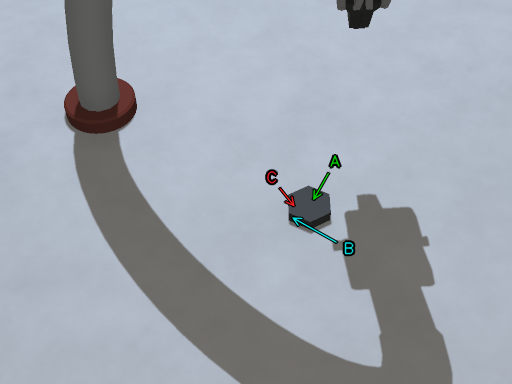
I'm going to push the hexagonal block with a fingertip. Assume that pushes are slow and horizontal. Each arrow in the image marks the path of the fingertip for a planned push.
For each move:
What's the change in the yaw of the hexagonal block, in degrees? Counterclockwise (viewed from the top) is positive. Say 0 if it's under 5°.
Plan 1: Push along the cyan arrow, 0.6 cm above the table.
-49
